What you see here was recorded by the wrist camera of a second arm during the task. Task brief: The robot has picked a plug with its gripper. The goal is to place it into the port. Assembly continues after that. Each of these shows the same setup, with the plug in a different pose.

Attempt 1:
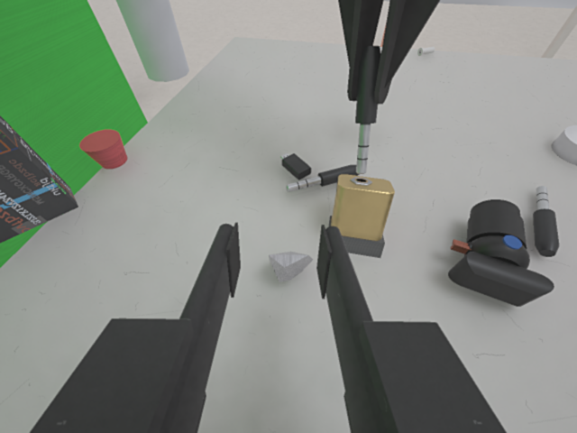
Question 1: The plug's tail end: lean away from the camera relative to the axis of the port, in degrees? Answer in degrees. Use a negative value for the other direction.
+1

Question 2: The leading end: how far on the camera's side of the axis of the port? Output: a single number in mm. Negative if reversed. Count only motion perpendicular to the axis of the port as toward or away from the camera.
+4
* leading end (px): [361, 173]
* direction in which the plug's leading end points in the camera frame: [0.04, 0.90, 0.44]

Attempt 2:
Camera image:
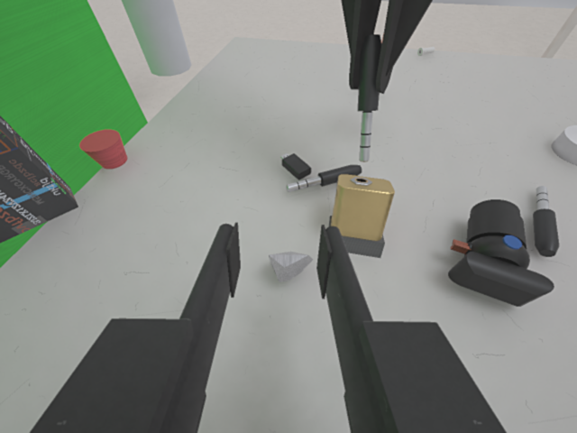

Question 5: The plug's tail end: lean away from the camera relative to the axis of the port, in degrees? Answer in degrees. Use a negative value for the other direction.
+2

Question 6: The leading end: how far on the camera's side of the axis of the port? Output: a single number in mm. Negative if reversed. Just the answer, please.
-3
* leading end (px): [364, 161]
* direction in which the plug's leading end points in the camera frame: [0.05, 0.91, 0.41]

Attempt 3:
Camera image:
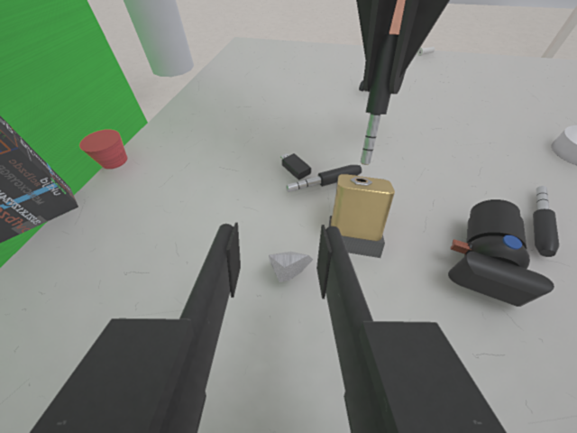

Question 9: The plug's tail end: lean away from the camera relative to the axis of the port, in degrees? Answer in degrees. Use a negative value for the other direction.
0

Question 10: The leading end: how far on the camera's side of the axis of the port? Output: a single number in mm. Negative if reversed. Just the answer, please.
0
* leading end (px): [364, 163]
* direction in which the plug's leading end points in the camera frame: [-0.06, 0.87, 0.48]

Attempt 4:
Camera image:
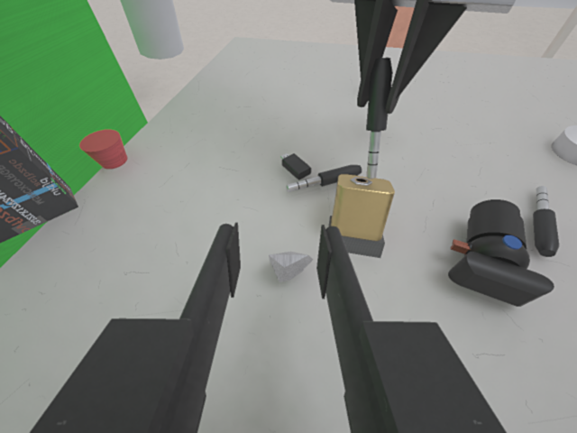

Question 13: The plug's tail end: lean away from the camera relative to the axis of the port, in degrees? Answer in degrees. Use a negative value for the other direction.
+2

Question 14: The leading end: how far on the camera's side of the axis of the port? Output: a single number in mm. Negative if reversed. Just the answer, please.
-3
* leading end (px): [371, 178]
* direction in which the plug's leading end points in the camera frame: [0.04, 0.91, 0.42]

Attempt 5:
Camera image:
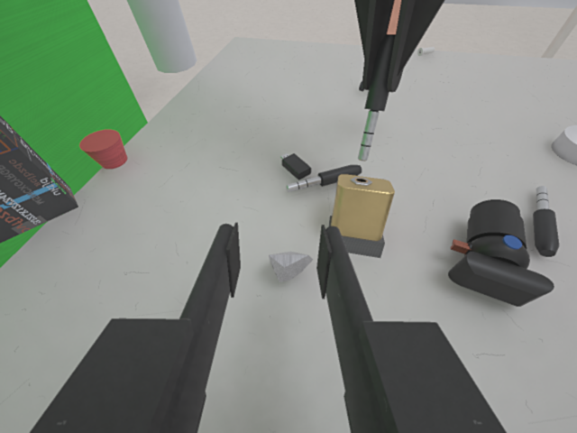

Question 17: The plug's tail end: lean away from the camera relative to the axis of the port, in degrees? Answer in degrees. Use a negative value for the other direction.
+6

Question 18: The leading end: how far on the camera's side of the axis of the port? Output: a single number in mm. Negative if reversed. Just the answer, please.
-3
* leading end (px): [362, 160]
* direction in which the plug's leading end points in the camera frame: [-0.12, 0.91, 0.40]

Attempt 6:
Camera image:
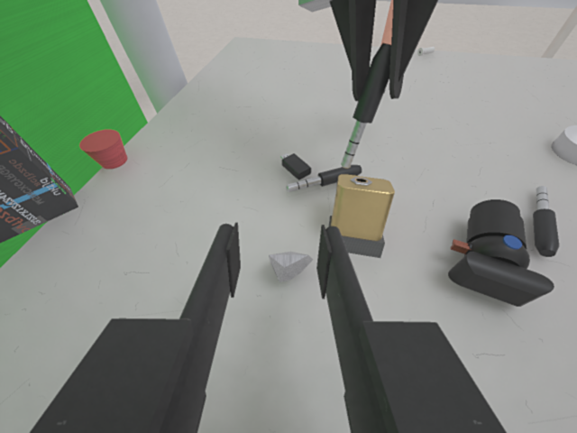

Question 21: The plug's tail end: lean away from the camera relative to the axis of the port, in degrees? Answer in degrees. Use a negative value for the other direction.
-4
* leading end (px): [345, 166]
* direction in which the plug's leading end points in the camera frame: [-0.21, 0.80, 0.57]

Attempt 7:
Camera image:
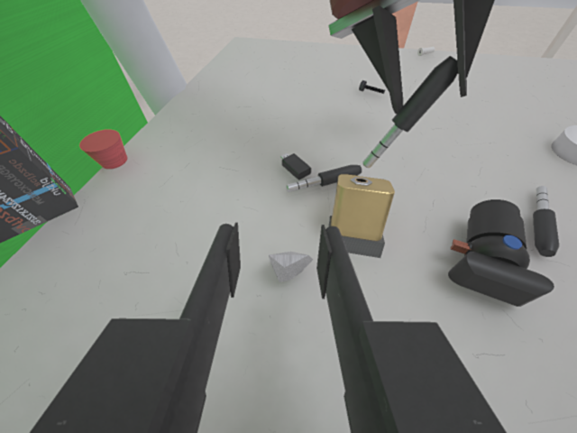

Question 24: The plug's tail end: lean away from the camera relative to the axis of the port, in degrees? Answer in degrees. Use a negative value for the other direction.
-6

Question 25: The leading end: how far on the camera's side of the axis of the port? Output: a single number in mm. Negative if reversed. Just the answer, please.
-3
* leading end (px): [365, 165]
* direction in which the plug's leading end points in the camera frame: [-0.47, 0.64, 0.61]
